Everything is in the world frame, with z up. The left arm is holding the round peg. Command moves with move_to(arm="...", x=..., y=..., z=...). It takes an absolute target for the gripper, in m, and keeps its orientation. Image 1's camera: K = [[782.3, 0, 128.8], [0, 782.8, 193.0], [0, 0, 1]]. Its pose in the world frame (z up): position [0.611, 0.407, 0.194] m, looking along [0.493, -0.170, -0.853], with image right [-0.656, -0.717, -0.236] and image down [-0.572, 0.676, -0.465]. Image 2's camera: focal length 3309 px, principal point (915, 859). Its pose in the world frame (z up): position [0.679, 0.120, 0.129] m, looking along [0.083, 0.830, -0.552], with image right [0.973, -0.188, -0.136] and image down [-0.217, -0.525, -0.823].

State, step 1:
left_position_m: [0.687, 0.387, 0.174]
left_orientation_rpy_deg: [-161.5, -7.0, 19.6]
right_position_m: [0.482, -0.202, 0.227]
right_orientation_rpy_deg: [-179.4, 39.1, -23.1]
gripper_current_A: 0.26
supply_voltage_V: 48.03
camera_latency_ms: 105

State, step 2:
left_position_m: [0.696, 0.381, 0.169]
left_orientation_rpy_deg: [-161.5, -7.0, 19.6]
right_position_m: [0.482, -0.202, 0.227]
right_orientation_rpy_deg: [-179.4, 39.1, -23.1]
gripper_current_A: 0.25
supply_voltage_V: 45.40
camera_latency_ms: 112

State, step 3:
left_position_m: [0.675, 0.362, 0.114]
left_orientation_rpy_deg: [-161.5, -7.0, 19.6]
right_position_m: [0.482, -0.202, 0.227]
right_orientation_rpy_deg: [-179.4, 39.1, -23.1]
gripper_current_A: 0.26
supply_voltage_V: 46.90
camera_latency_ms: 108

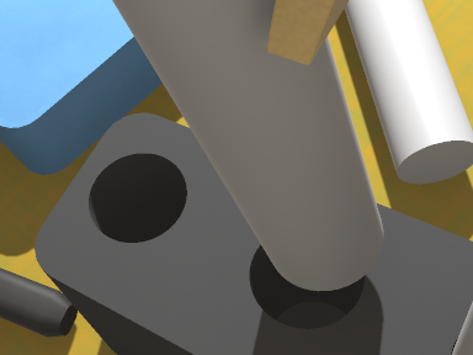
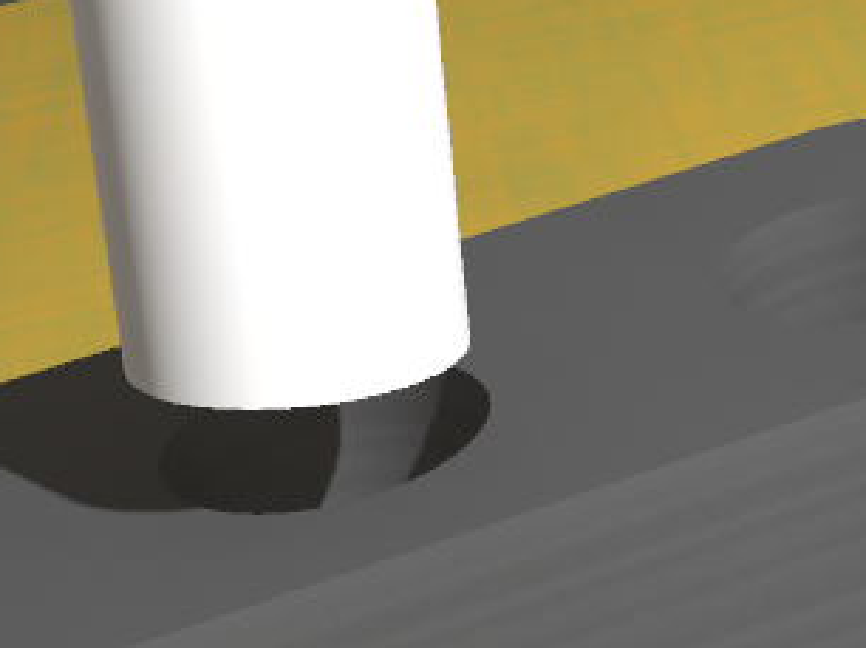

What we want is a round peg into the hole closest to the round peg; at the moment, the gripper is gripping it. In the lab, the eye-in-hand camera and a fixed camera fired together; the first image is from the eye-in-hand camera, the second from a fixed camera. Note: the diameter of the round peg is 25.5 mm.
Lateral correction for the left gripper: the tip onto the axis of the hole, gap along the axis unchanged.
move_to(arm="left", x=0.675, y=0.369, z=0.114)
